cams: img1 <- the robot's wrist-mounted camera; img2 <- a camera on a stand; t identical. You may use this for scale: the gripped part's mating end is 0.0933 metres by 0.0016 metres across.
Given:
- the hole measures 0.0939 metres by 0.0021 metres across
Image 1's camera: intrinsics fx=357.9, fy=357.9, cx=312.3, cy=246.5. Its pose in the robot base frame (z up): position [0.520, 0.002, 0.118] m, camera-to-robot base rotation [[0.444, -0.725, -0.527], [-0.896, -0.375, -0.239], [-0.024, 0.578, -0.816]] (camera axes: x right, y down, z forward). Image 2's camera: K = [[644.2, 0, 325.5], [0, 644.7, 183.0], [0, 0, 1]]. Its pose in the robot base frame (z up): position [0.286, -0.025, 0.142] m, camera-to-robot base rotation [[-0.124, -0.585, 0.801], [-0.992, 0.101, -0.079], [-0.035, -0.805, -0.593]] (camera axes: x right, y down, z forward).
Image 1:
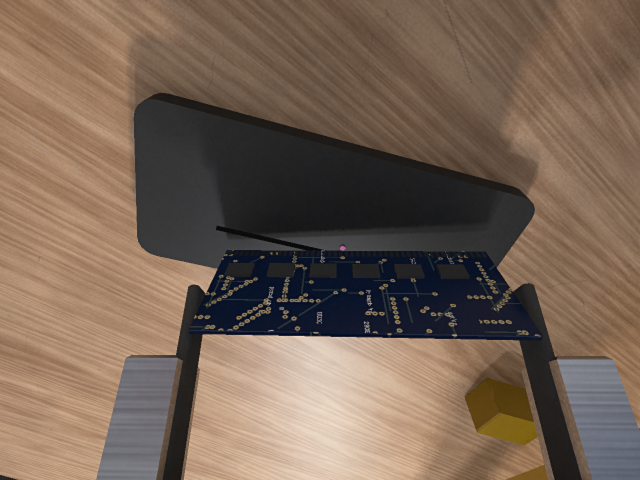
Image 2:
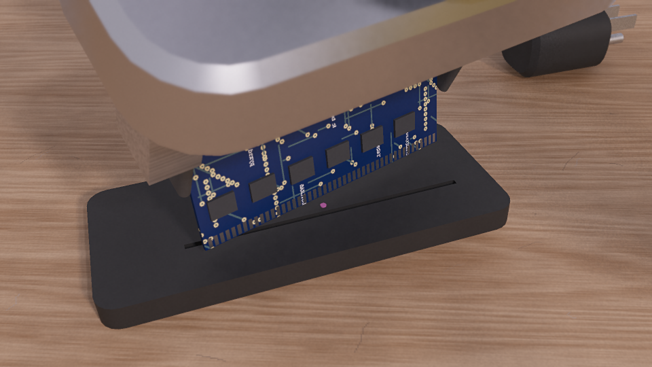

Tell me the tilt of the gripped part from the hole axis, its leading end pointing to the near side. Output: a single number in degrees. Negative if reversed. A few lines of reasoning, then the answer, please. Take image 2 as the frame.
If it were straight, the gripped part would be seen about 53° from end-on
It's seen about 55° from end-on
Its rear end leans 55 - 53 = 2° to the far side, so its leading end points to the near side
Answer: 2

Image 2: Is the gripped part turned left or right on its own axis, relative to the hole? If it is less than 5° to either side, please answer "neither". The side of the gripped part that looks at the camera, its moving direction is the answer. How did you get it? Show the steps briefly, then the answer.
Across its leading end, its midline runs from x=211, y=246 to x=430, y=143
Matched to the hole, that would run from x=199, y=225 to x=450, y=158
So it's rolled about 16° right
Answer: right

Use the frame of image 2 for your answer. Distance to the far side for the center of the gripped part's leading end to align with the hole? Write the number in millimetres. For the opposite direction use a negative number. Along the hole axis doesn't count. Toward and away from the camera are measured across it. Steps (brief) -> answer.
Image 2: leading end at x=330, y=190, hole at x=327, y=212
Image 1: leading end at x=353, y=252, hole at x=339, y=255
Let g be the gap along the axis, d the offset away from image 2's camera, and s the offset to the right in image 2
s ≈ 1.5 mm
In image 2 it looks 7.3 mm out along the axis: 0.78 g + 0.63 d = 7.3
In image 1 it looks -0.9 mm out along the axis: 0.6 g - 0.63 d + 0.49 s = -0.9
Solving: g = 4.1 mm, d = 6.5 mm
Answer: -6.5

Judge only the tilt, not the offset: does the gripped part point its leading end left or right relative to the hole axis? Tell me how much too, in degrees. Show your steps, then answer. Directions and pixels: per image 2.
Leading end at x=330, y=190
20 mm back along its center line: x=325, y=138
If it were straight, that would be at x=328, y=139
The difference has a component of 3.6 px left
At about 3.17 px/mm, that's 3.6 / 3.17 = 1.1 mm
Its rear end leans asin(1.1 / 20) = 3° that way, so its leading end points right
Answer: 3° right

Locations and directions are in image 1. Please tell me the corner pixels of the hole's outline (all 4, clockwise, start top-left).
x=221, y=226, x=449, y=278, x=446, y=282, x=221, y=231

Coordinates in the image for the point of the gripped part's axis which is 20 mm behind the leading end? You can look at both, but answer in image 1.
x=356, y=286

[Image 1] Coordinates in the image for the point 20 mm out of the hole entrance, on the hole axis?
x=341, y=291

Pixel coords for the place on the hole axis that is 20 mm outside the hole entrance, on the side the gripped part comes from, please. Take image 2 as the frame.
x=324, y=162

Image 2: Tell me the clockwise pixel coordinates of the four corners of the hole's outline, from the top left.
x=189, y=243, x=448, y=181, x=451, y=184, x=191, y=247

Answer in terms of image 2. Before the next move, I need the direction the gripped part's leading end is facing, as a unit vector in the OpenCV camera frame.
[0.09, 0.83, 0.56]

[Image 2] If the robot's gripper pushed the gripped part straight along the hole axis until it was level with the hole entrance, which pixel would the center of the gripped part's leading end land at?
x=331, y=200

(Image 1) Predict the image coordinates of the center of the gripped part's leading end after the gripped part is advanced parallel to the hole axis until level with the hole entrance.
x=352, y=245

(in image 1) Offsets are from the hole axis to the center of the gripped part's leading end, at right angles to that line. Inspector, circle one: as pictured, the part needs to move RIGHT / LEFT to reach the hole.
Left
